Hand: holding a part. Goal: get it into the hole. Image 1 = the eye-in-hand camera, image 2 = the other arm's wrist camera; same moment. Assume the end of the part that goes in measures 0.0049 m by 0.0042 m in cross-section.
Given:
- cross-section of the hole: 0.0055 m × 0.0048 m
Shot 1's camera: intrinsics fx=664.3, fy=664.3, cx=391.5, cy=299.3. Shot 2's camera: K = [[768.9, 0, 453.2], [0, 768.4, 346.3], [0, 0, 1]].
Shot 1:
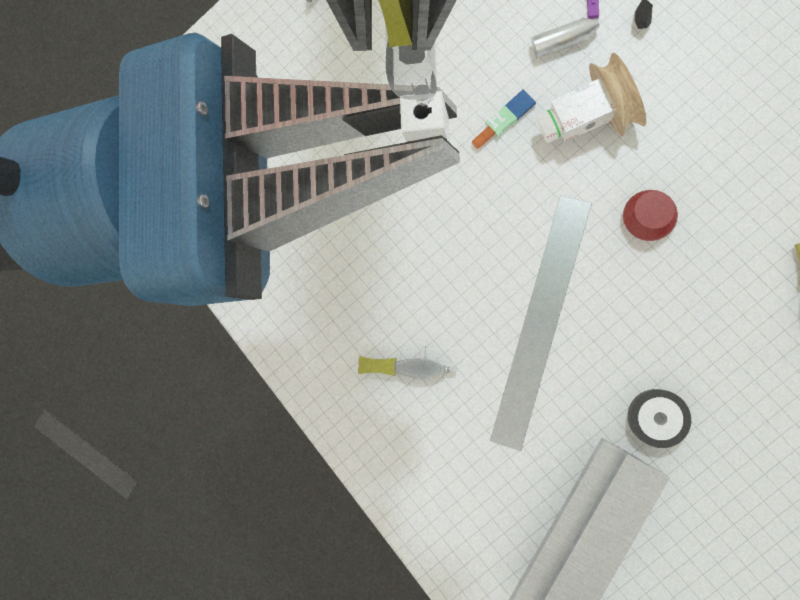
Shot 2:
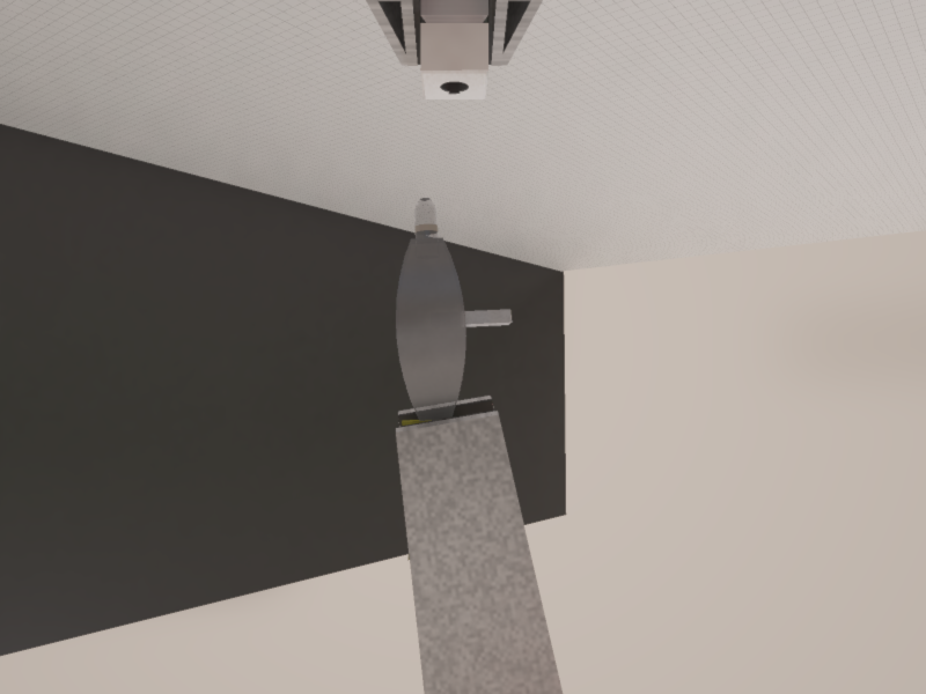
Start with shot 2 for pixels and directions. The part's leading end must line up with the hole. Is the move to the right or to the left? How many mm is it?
Right, 5.4 mm

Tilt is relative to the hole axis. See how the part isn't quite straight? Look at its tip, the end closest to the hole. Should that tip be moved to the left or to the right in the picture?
Right

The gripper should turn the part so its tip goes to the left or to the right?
So the tip goes to the right.

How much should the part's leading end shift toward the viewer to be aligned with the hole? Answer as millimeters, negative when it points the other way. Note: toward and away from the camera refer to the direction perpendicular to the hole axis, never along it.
+3.5

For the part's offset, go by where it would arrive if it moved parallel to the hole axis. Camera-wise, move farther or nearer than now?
Nearer
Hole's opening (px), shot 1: x=421, y=111
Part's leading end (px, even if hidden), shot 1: x=424, y=101
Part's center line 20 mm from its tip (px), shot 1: x=414, y=66
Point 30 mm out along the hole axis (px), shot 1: x=406, y=68
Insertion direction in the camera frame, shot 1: [0.18, 0.10, 0.98]
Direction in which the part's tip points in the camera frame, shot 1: [0.18, 0.15, 0.97]
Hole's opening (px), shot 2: x=454, y=87
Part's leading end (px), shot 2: x=425, y=199
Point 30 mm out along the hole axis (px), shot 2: x=454, y=250
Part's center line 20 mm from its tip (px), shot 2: x=430, y=306
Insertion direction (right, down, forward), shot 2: [0.00, -1.00, 0.05]
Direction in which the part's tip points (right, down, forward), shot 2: [-0.05, -1.00, 0.05]
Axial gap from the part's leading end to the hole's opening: 19.8 mm
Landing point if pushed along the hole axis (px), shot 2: x=425, y=94
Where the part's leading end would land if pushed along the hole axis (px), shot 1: x=433, y=127

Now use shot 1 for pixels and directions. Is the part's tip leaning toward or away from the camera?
It's leaning toward the camera.

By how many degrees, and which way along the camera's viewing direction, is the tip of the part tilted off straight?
3° toward the camera
